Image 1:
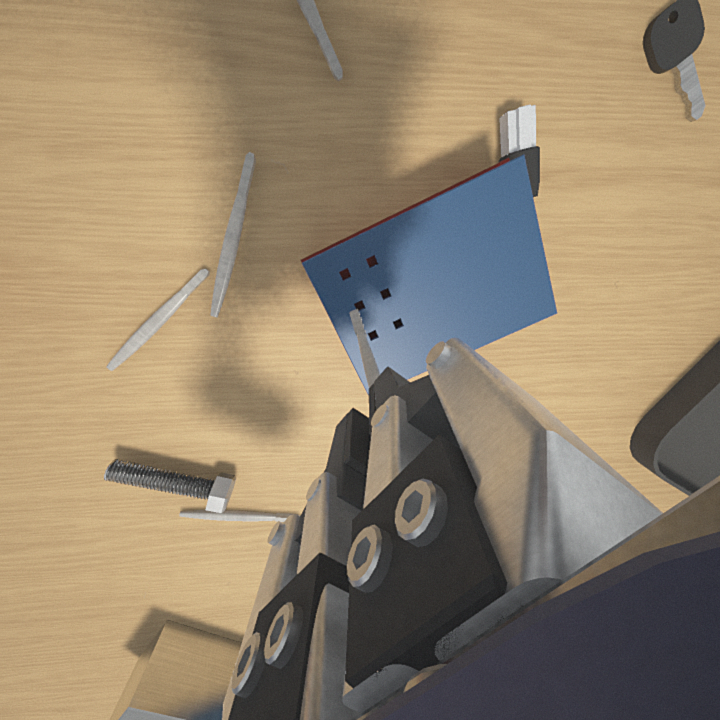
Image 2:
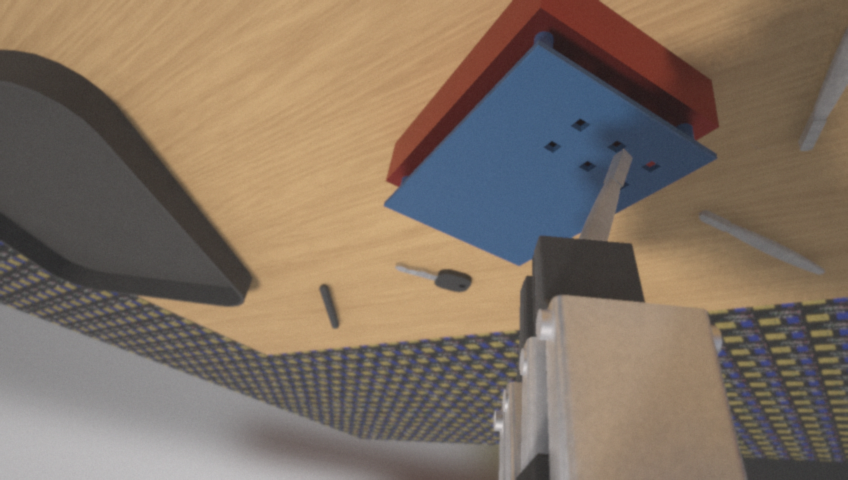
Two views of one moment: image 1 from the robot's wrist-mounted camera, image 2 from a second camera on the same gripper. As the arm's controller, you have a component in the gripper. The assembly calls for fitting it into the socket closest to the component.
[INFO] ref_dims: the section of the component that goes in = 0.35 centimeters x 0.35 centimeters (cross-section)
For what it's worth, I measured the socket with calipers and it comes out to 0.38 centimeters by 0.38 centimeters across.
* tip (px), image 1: (354, 312)
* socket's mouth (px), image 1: (359, 306)
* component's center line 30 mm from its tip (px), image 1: (369, 361)
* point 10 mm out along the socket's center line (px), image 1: (361, 311)
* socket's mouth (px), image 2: (616, 146)
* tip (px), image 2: (624, 153)
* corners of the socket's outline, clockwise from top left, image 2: (606, 147), (617, 140), (626, 146), (616, 152)
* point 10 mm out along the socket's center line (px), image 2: (617, 173)
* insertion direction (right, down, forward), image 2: [0.17, -0.85, 0.50]
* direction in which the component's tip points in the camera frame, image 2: [0.44, -0.64, 0.63]
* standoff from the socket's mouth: 5 mm
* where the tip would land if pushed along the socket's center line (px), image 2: (623, 140)
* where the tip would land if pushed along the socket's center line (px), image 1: (353, 309)
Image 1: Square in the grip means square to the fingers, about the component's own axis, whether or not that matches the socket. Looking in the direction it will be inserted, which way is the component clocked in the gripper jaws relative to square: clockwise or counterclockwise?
Clockwise
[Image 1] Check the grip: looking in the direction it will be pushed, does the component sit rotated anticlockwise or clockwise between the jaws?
It sits rotated clockwise between the jaws.
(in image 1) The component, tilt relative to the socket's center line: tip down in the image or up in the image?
up
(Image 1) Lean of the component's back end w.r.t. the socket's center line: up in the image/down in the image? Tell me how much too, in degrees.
down, 20.2°
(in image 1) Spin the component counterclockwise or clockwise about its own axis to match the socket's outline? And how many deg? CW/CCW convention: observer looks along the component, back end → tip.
Hard to tell from this view: somewhere between 20.0° clockwise and 8.0° counterclockwise. I'd look again from closer, or from another side.
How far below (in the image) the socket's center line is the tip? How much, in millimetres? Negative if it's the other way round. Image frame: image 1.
1
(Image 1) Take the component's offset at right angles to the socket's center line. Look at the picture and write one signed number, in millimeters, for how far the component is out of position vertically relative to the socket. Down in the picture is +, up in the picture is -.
+1 mm
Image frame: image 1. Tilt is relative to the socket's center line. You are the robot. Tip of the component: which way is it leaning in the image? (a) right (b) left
b
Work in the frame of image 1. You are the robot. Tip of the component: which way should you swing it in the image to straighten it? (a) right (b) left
a
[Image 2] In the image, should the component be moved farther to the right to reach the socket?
No
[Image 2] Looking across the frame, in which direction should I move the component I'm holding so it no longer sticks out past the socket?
To the left.
